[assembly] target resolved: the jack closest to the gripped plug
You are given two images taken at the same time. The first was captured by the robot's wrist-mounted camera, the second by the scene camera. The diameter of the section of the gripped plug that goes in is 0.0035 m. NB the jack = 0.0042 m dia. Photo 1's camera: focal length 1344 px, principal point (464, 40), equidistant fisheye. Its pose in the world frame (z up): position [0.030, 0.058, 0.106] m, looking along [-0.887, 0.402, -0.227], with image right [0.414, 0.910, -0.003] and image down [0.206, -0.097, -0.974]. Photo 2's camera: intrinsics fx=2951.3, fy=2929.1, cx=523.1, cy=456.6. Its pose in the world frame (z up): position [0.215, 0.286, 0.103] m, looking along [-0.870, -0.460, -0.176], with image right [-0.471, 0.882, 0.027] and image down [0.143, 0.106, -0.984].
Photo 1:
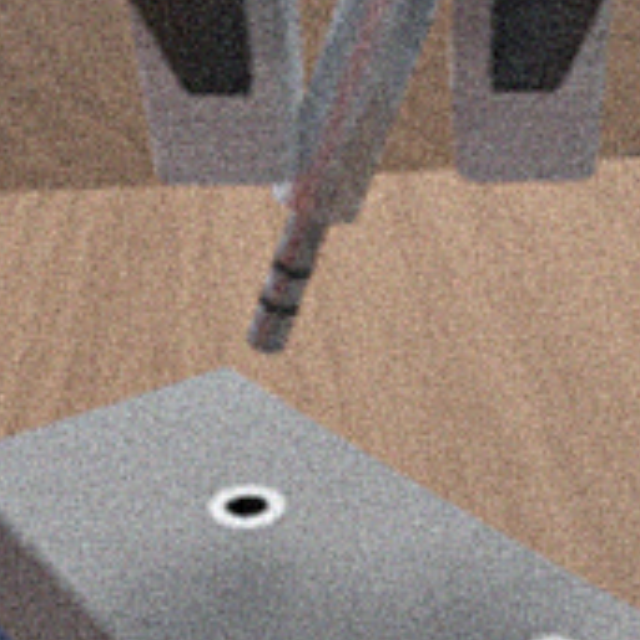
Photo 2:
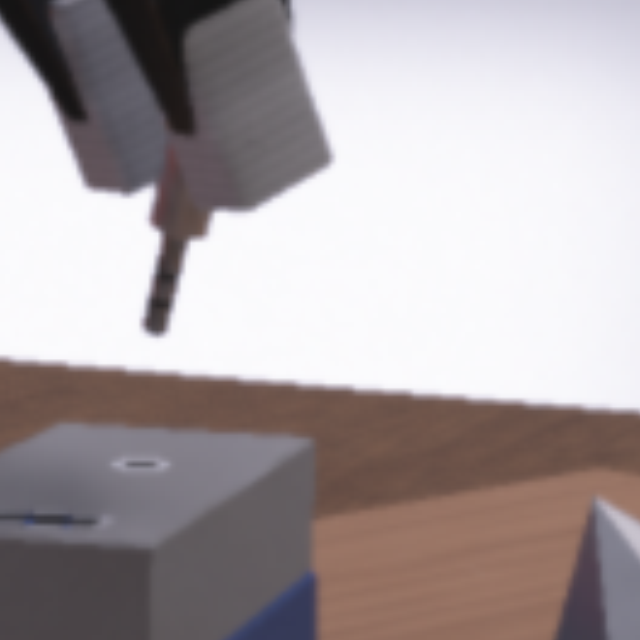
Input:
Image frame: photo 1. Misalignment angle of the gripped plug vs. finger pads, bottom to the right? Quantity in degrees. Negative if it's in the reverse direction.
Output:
-21
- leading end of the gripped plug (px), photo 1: (263, 347)
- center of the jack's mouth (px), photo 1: (246, 506)
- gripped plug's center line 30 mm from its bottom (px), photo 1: (380, 25)
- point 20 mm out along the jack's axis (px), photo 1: (230, 309)
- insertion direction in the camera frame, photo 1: [0.00, 0.97, 0.23]
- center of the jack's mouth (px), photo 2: (140, 464)
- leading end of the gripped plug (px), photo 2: (153, 333)
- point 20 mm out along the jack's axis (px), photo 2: (141, 300)
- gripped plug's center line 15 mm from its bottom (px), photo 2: (179, 219)
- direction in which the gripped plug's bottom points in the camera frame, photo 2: [-0.26, 0.87, 0.42]
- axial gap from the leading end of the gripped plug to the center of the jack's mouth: 16.3 mm
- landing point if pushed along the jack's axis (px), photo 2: (152, 468)
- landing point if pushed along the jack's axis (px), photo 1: (274, 506)
